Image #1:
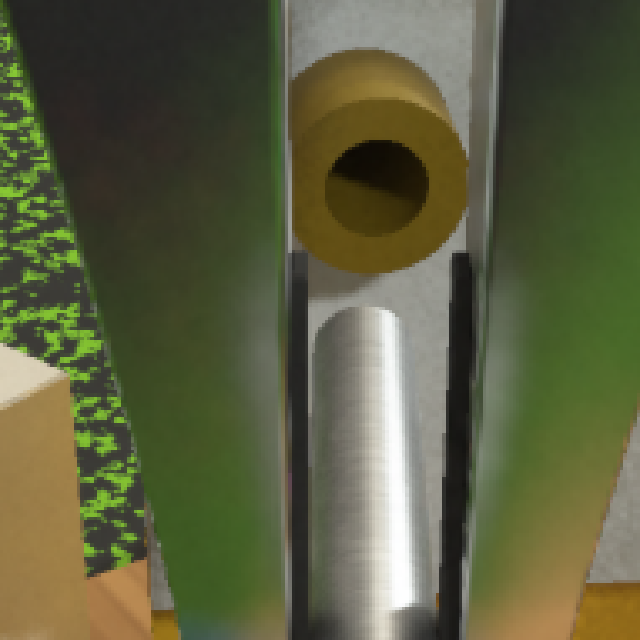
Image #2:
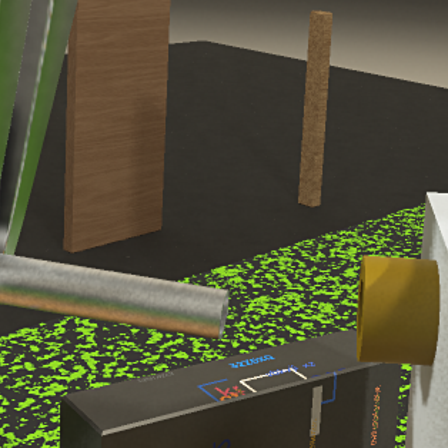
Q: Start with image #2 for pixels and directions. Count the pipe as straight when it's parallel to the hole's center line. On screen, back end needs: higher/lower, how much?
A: Lower, 6°
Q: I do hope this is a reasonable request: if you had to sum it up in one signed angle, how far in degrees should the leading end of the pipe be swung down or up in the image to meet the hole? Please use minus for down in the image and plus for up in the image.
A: +6°
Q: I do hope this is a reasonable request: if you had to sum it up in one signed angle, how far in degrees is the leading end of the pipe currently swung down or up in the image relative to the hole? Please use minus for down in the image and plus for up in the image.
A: -6°
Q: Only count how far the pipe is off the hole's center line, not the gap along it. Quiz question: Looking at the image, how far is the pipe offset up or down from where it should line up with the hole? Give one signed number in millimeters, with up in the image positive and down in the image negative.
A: -3 mm
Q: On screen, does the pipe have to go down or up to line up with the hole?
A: Up
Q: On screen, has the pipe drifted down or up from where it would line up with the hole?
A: Down
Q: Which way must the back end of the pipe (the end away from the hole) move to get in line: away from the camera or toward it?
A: Toward it
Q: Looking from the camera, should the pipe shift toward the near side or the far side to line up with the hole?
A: Near side
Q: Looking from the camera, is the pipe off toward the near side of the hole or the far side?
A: Far side
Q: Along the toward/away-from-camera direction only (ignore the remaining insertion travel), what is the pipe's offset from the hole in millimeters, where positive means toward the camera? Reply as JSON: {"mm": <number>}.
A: {"mm": -6}
